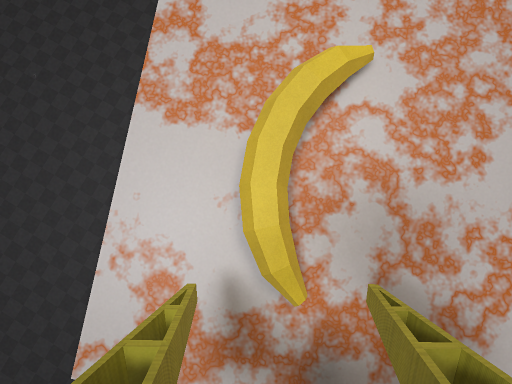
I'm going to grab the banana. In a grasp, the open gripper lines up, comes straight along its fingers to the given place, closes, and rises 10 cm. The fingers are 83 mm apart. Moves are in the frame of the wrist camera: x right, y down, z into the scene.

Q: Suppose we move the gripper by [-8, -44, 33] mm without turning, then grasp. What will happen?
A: It's held firmly, and lifts cleanly.

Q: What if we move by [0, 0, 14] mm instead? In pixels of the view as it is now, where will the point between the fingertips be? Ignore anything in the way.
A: [279, 283]

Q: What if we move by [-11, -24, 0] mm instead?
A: [259, 243]

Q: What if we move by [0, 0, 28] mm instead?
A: [277, 276]

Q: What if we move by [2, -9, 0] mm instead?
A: [286, 274]
